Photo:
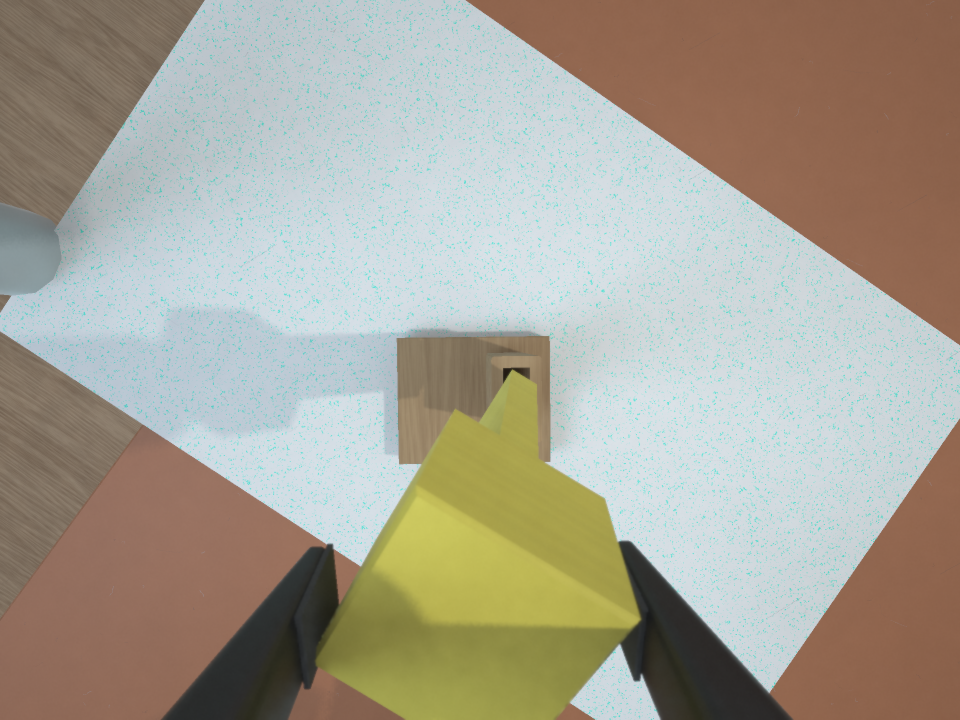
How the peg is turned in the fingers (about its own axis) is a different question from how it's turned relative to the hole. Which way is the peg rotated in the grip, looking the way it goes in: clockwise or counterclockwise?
clockwise

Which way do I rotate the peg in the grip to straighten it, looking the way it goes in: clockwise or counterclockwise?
counterclockwise

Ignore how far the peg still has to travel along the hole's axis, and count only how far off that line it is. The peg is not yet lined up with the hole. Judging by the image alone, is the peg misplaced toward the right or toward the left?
Toward the left

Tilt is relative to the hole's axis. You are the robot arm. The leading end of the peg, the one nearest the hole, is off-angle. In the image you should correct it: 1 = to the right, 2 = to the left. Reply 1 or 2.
2

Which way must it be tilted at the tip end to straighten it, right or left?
left

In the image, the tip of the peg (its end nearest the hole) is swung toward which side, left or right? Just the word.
right

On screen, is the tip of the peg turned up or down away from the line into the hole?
up

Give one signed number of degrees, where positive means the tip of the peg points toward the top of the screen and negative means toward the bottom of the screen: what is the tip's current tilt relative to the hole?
10

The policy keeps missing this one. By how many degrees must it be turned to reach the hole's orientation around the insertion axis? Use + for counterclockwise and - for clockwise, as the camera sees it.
31°

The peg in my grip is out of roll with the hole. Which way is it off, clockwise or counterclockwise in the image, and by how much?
Clockwise, by 31°.

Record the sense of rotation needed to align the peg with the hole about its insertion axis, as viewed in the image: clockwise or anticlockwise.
anticlockwise
